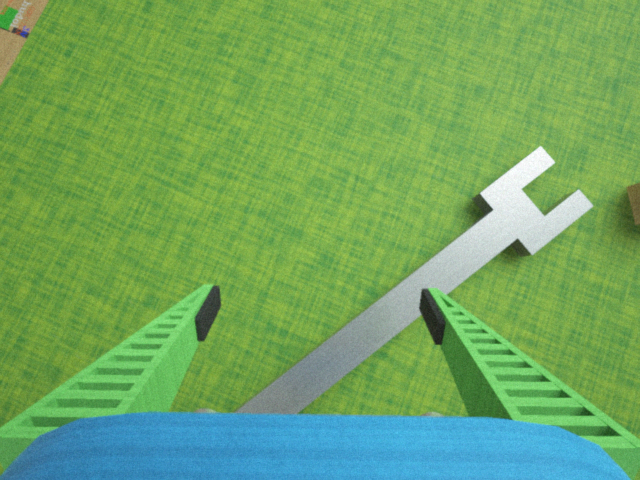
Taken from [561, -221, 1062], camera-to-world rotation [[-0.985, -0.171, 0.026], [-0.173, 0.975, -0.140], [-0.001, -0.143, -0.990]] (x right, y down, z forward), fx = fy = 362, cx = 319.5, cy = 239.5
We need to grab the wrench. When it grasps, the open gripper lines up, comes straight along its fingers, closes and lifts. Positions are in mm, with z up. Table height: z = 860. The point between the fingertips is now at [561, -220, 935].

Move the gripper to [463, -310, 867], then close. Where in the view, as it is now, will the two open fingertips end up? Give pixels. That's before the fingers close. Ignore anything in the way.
[458, 164] and [581, 166]

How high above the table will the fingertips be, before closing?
7 mm

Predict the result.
It swings in the fingers, since they grip too far from its center of mass.
